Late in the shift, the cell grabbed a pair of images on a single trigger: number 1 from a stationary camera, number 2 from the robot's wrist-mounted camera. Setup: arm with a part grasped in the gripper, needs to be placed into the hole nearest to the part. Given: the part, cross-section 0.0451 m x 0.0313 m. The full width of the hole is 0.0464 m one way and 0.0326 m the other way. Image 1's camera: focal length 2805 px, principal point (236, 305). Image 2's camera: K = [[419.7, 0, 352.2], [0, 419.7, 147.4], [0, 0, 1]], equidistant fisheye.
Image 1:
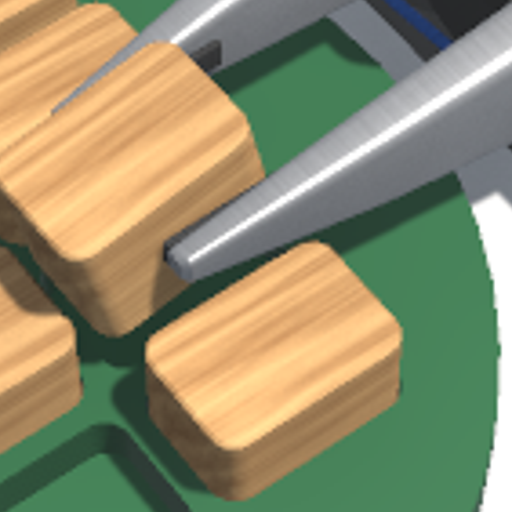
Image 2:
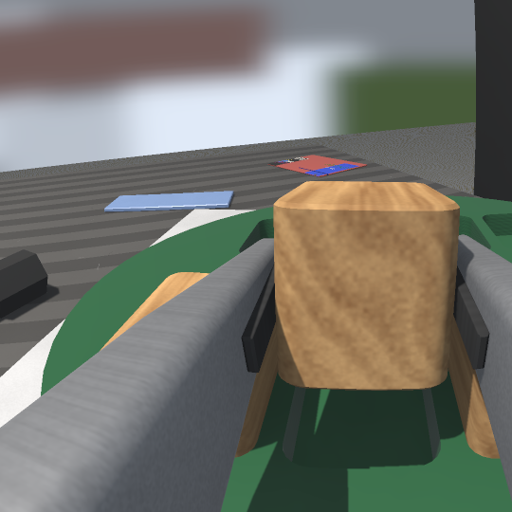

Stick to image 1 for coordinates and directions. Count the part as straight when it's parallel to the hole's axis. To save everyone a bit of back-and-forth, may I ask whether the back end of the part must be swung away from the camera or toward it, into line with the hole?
Away

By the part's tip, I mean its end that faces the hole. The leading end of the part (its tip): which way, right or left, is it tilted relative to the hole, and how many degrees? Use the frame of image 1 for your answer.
Right, 9.4°

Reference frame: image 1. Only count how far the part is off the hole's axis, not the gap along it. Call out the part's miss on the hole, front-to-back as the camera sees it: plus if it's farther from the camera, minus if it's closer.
-0.8 mm

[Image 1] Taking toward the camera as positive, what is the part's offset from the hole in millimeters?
0.8 mm

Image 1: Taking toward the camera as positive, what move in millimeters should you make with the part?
-0.8 mm

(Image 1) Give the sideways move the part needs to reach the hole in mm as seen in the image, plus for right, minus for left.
+1.7 mm

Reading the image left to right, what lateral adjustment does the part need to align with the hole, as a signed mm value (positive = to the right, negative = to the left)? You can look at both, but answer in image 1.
+1.7 mm
